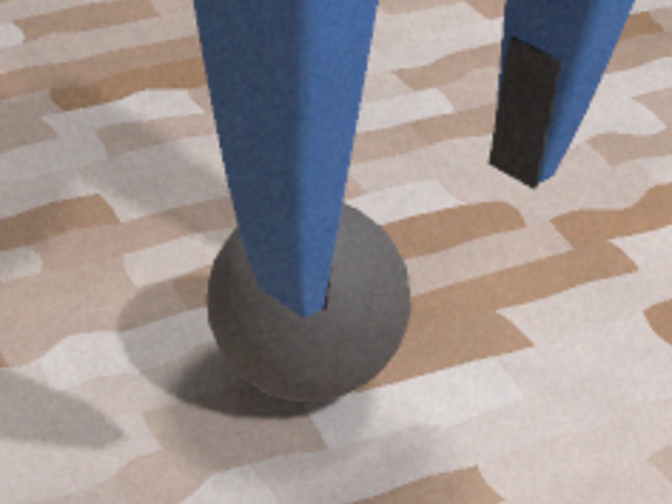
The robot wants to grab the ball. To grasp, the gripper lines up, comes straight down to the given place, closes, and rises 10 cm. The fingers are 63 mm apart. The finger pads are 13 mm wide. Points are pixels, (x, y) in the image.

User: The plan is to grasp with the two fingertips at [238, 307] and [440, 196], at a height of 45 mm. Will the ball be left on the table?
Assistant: Yes
